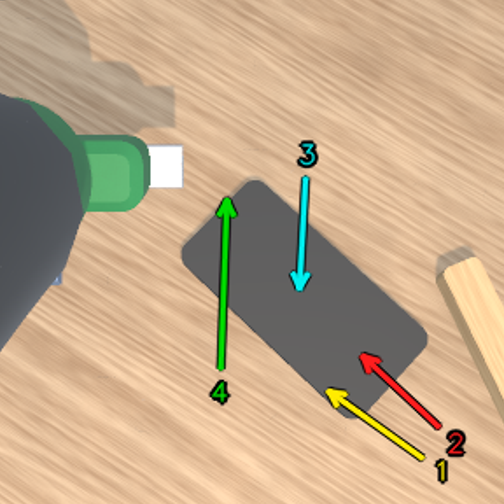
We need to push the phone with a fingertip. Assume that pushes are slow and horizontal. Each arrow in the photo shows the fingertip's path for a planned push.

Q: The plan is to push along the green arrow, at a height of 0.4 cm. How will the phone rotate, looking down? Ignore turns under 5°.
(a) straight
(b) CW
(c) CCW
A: b
